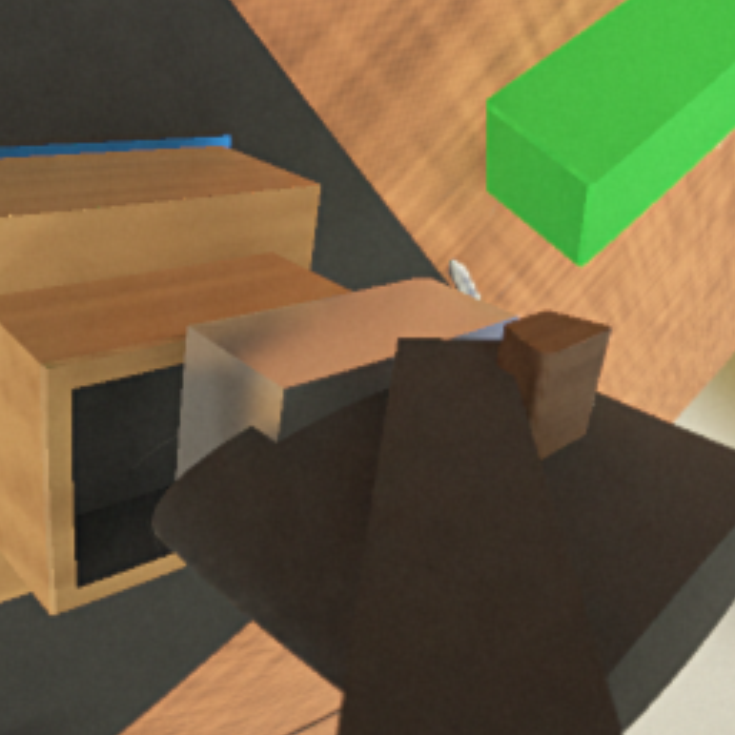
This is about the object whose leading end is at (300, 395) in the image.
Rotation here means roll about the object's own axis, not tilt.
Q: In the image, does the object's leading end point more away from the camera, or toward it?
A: Away
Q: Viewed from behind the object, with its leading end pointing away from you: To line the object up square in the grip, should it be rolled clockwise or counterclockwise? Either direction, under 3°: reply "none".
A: Counterclockwise
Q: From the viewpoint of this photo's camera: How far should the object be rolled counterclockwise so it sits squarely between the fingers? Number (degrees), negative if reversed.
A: +13
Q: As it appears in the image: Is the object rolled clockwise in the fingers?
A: Yes
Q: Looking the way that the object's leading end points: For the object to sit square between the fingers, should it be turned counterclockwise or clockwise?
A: Counterclockwise
